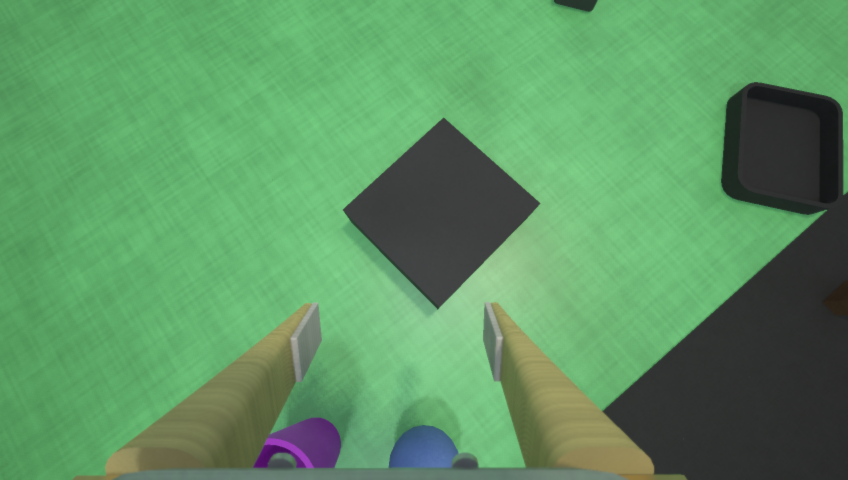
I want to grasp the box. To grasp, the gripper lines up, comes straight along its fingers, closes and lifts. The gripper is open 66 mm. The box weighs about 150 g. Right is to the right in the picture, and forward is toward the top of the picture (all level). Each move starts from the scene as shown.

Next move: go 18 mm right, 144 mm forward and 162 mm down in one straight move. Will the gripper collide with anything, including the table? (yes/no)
yes

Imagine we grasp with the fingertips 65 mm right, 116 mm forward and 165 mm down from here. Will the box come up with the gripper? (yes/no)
no

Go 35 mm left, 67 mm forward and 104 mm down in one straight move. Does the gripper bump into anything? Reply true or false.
false
